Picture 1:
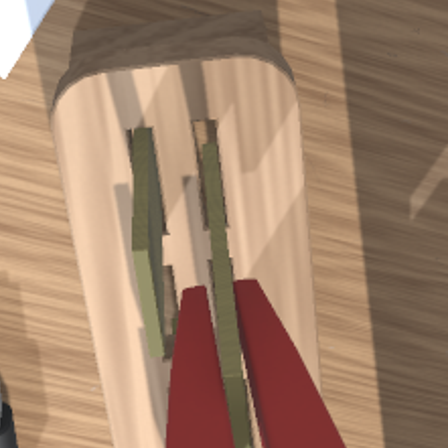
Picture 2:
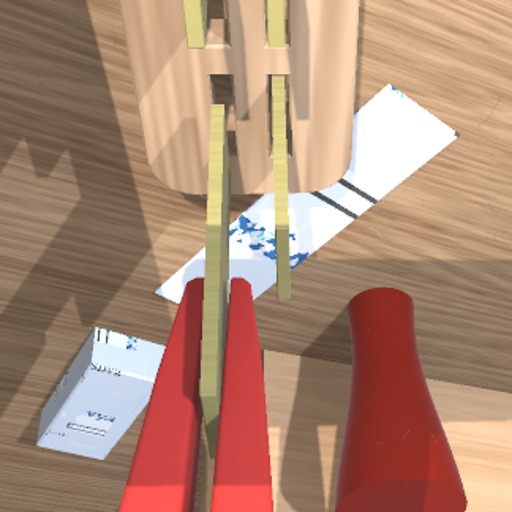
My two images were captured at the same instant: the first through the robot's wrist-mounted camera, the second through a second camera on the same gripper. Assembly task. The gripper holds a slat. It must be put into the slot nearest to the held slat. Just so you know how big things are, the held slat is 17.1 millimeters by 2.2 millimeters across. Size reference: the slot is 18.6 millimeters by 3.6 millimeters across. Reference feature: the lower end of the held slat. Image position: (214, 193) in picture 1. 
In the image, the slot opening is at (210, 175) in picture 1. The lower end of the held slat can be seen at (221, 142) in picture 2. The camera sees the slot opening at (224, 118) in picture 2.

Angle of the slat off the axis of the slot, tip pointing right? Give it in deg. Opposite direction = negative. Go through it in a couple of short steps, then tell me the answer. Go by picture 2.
Tip at (221, 142)
50 mm back along its center line: (214, 381)
If it were straight, that would be at (214, 381)
The difference has a component of 0.0 px left
At about 7.09 px/mm, that's 0.0 / 7.09 = 0.0 mm
Its back end leans asin(0.0 / 50) = 0° that way
=> 0

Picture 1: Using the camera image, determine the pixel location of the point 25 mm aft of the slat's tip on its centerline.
(224, 280)

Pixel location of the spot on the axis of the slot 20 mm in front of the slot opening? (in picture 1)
(217, 240)

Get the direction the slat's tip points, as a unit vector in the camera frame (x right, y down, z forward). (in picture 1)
[-0.07, -0.53, 0.84]

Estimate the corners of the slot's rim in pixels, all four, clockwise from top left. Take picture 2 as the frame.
(209, 76), (231, 76), (237, 157), (217, 157)

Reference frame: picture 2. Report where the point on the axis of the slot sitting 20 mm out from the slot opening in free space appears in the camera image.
(222, 199)

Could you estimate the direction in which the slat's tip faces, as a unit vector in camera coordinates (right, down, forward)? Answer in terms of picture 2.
[-0.07, -0.79, 0.61]

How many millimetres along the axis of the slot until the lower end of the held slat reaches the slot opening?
6.1 mm

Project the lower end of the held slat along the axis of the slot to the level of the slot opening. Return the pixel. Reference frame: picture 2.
(222, 119)

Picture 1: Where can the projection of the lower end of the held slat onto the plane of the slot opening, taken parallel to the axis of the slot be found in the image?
(212, 174)
